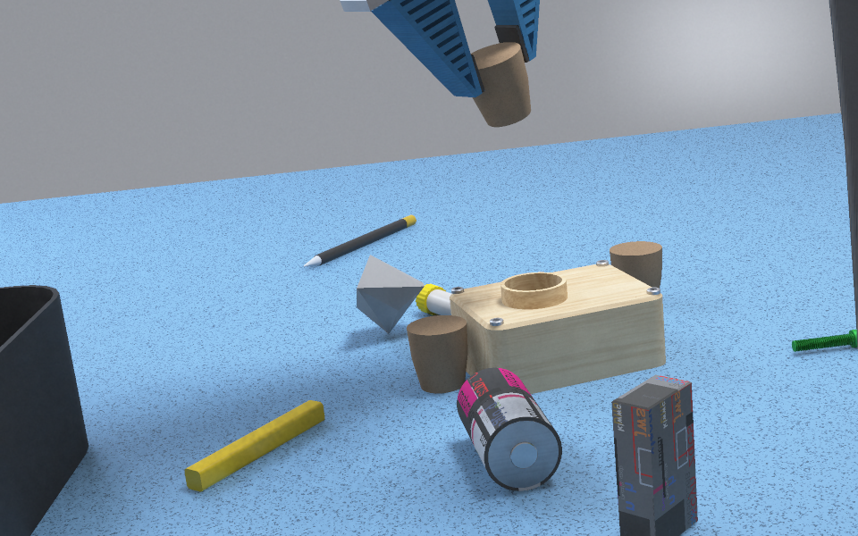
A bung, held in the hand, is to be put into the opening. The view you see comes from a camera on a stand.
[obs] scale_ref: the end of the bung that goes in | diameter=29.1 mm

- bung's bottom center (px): [509, 116]
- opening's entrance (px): [533, 281]
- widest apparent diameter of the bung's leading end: 46 px
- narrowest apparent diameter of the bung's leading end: 16 px
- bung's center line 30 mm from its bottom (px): [491, 61]
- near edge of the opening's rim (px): [534, 290]
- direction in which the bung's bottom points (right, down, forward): [0.31, 0.84, 0.45]
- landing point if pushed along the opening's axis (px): [523, 281]
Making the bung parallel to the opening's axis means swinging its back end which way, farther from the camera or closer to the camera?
farther
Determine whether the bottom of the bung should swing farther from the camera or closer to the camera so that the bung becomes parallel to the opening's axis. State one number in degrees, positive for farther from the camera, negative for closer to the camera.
-13
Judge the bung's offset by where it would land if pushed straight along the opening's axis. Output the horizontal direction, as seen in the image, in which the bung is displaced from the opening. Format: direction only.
left
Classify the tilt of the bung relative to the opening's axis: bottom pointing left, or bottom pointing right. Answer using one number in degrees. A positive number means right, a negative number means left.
12
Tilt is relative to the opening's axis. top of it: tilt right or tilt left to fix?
right
